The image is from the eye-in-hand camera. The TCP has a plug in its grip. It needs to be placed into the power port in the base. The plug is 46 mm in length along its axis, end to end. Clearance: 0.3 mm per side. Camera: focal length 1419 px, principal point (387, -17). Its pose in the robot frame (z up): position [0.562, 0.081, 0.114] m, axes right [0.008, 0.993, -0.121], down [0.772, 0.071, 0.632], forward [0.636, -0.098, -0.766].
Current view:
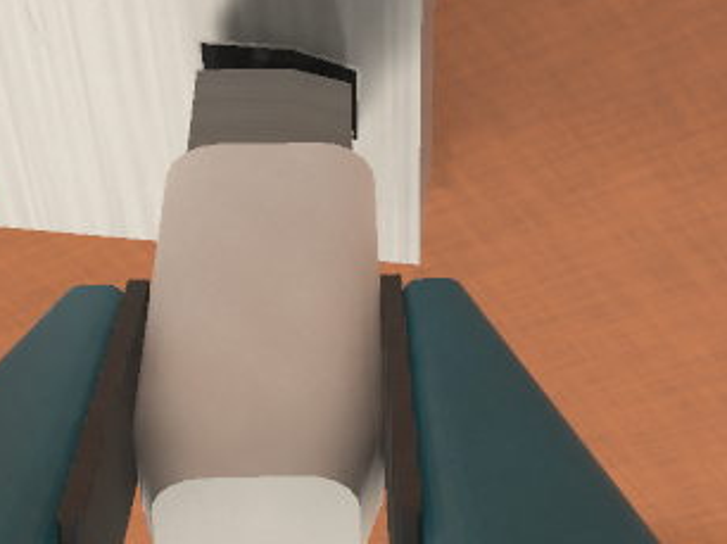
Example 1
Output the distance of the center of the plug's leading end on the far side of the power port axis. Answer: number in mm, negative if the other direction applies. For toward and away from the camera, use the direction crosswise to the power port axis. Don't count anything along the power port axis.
0
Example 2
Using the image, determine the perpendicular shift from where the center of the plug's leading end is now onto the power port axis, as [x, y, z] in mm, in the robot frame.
[0.0, 0.0, 0.0]
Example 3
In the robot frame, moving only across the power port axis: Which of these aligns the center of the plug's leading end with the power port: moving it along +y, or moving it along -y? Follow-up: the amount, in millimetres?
0 mm
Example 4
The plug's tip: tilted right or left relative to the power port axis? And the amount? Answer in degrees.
Left, 8 degrees
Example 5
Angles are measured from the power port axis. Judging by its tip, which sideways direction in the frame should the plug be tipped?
Right
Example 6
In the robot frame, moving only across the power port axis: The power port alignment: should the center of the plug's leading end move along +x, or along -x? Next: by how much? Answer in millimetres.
0 mm
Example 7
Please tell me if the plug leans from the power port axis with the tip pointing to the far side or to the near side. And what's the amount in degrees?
Far side, 6 degrees
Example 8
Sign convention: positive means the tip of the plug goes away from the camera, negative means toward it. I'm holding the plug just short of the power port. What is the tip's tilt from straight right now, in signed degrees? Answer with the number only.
6
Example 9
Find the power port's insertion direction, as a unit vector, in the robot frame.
[0.00, 0.00, -1.00]
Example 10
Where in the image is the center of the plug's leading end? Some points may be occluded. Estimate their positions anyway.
(276, 119)
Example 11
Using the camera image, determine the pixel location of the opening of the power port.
(281, 99)
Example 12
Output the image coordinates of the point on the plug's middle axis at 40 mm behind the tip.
(260, 467)
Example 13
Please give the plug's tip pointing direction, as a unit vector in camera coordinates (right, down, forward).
[-0.03, -0.58, 0.82]
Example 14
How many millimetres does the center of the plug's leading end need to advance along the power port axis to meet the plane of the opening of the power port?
3 mm
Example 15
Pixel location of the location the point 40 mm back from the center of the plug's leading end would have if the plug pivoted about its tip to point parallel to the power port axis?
(182, 486)
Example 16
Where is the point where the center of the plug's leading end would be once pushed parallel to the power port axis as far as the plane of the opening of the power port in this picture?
(281, 99)
